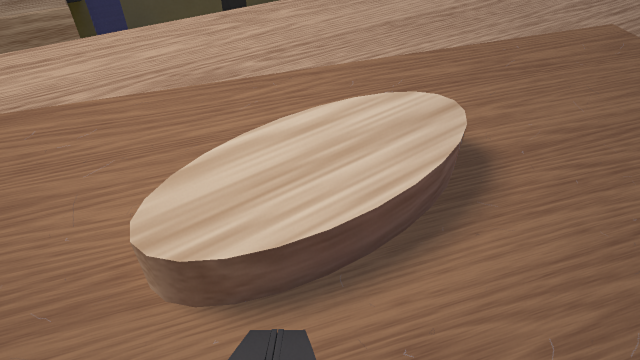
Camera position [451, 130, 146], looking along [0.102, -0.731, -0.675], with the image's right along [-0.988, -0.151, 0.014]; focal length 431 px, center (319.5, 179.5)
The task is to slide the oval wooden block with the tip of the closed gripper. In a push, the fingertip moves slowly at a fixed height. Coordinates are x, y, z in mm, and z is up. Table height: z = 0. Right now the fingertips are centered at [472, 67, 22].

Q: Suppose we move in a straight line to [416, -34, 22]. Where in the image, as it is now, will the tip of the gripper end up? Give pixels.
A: [444, 150]

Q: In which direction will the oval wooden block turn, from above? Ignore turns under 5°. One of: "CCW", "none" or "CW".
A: CCW
